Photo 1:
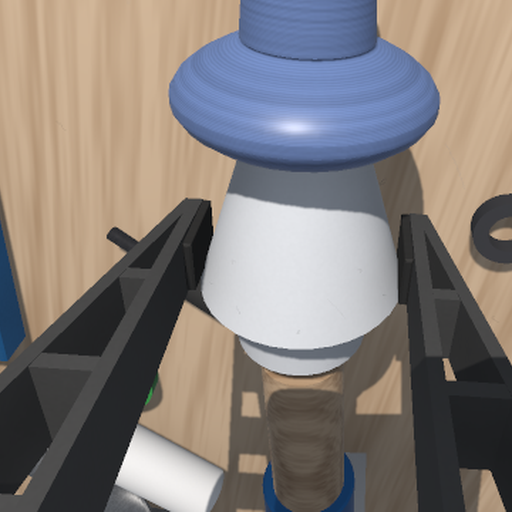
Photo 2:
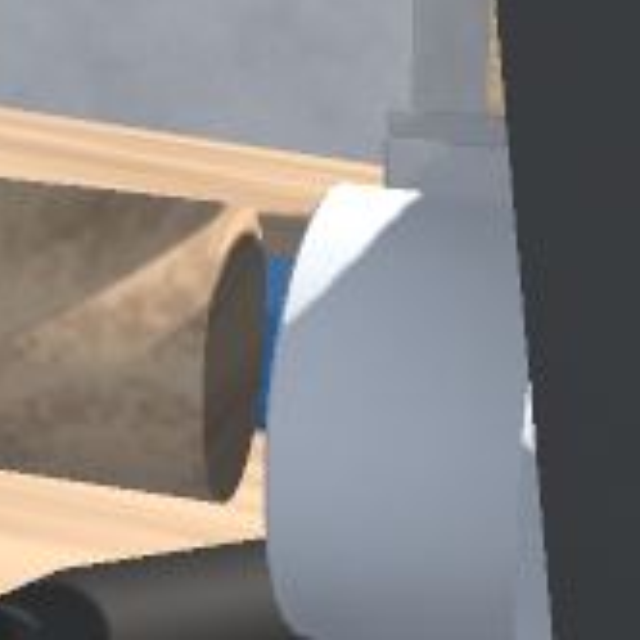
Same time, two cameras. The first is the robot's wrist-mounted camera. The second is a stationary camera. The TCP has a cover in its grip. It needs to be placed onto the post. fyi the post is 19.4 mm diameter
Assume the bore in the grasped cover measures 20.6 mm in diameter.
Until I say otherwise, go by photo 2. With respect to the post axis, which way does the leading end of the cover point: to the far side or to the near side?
Far side

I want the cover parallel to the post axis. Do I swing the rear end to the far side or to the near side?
Far side

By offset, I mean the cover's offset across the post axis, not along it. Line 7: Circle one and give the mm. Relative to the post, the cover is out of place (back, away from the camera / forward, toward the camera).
Back, away from the camera, 1 mm
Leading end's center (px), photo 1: x=301, y=325
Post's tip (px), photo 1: x=302, y=351
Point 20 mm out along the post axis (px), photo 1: x=299, y=285
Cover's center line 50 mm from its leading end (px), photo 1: x=306, y=131
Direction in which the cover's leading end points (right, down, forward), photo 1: [-0.06, 0.86, 0.50]
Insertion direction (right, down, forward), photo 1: [-0.01, 0.86, 0.50]
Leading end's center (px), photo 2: x=321, y=407
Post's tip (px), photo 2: x=235, y=353
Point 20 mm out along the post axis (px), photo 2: x=569, y=397
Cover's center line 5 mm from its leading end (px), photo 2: x=403, y=419
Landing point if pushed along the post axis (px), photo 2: x=235, y=395
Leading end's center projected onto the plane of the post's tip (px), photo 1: x=302, y=341

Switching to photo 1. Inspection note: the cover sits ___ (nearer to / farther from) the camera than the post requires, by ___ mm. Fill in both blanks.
Farther from, 3 mm
